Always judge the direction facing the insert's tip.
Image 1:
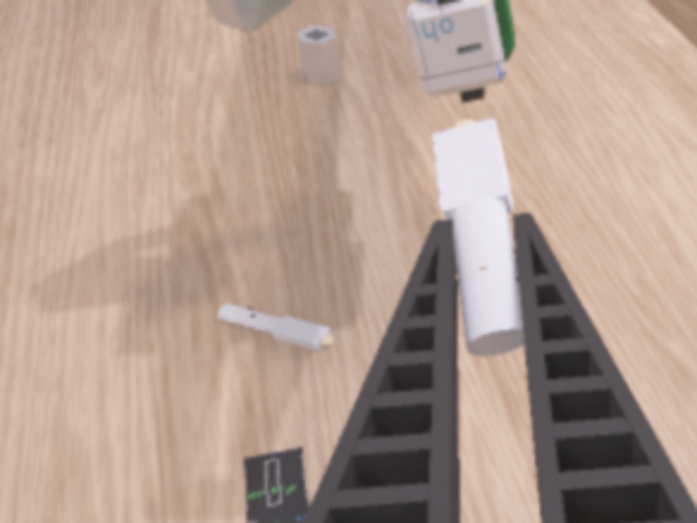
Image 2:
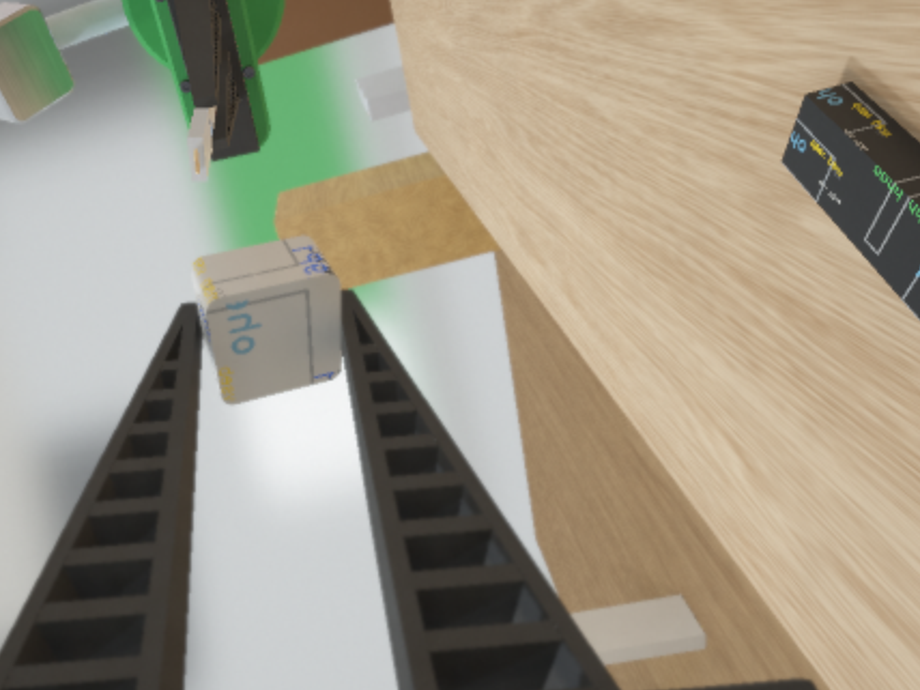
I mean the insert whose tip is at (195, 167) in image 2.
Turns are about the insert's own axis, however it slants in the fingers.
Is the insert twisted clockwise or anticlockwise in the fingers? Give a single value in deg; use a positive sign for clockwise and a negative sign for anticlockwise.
+9
